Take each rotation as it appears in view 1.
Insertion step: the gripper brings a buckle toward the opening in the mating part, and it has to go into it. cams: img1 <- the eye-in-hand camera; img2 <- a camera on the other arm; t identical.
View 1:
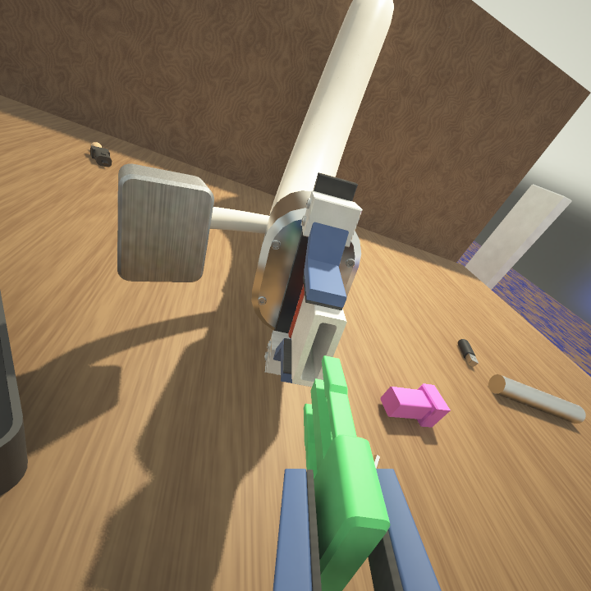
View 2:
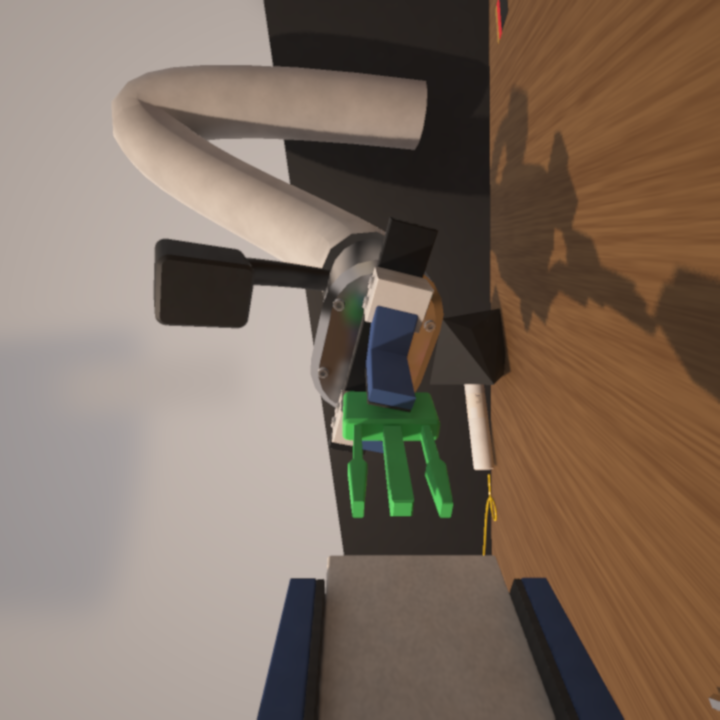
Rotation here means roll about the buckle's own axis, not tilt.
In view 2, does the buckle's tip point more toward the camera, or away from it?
toward

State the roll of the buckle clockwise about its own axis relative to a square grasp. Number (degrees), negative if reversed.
13.1

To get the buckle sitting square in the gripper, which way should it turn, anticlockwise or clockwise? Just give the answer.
anticlockwise
